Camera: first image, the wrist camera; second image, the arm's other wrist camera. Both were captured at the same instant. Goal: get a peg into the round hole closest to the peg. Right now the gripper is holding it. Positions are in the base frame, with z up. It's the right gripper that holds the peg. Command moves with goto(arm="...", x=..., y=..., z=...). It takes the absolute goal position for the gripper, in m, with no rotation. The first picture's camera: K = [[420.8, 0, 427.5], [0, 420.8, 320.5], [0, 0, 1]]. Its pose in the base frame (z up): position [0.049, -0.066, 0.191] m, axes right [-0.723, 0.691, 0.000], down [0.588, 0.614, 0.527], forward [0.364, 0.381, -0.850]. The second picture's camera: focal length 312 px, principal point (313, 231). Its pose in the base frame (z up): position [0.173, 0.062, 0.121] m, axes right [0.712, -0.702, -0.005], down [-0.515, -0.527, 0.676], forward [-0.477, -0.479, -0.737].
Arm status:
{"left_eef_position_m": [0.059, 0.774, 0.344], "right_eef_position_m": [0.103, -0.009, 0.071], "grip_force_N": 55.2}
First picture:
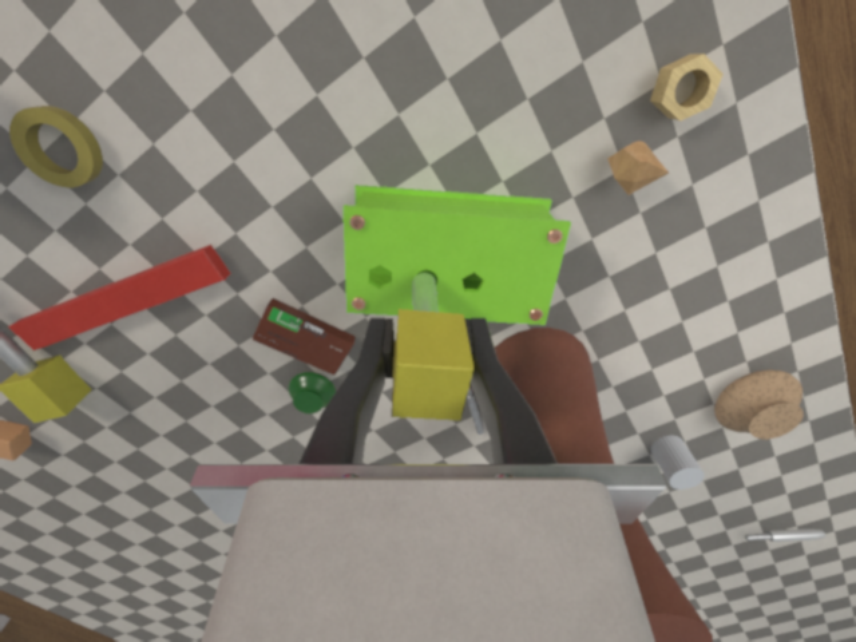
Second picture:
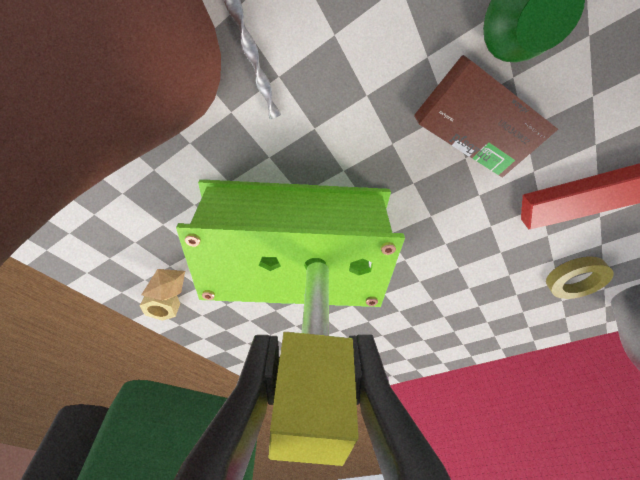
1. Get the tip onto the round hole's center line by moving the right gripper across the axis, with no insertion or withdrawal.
goto(arm="right", x=0.102, y=-0.008, z=0.071)
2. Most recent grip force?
55.2 N
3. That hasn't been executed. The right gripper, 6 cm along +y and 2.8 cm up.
goto(arm="right", x=0.103, y=0.051, z=0.099)
